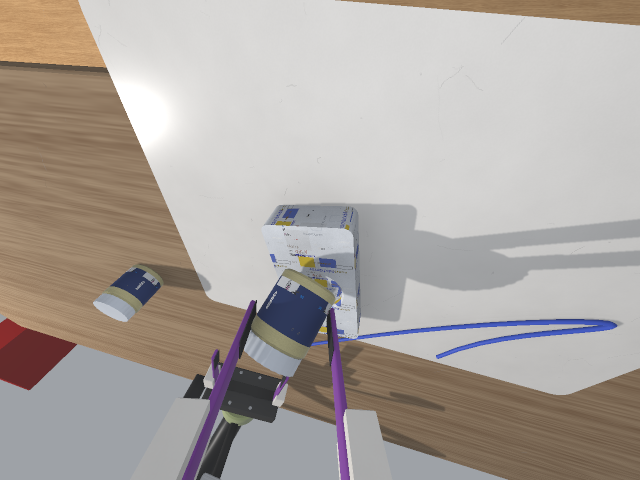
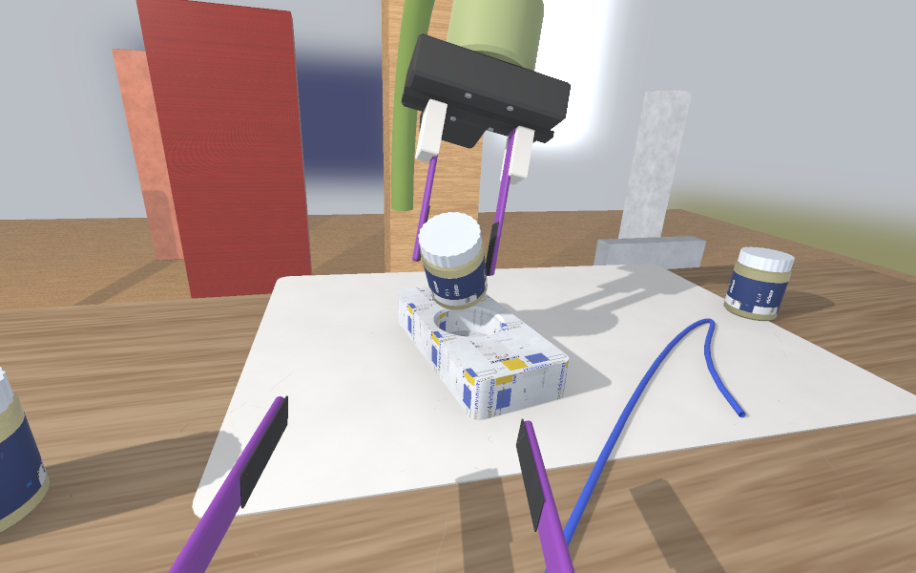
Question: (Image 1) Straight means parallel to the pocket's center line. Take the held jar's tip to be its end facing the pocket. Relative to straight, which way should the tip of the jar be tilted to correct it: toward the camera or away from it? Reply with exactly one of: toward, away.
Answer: away
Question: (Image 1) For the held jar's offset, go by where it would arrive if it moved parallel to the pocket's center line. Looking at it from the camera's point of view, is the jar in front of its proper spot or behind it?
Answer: front
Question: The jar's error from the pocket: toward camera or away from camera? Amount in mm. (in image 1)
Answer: Toward camera, 31 mm.
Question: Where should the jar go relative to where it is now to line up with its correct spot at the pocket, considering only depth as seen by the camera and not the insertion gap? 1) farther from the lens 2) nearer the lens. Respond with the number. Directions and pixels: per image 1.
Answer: 1
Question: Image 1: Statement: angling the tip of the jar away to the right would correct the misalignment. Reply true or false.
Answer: false
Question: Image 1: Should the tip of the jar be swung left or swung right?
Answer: It should be swung left.
